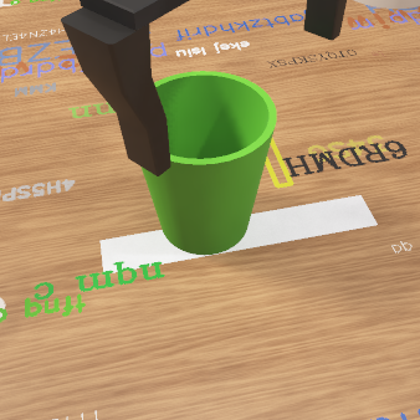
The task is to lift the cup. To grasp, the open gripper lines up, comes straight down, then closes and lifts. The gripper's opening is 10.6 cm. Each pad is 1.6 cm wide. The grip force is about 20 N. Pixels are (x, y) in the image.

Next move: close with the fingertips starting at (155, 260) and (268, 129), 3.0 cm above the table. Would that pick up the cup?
Yes.
